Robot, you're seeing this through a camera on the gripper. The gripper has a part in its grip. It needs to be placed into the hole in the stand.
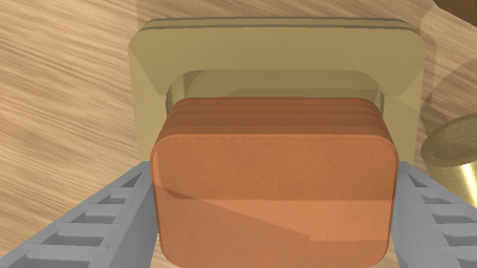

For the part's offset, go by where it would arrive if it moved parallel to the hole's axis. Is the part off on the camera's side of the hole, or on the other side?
the camera's side
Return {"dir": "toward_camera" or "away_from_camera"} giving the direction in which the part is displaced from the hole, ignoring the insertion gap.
{"dir": "toward_camera"}
